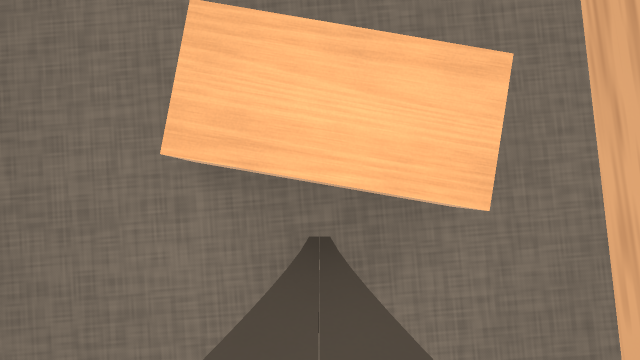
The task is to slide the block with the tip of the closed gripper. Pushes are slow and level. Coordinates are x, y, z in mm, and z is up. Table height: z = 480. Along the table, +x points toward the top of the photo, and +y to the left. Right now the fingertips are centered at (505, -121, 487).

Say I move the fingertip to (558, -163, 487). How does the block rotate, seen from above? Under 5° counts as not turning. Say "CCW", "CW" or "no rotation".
CCW
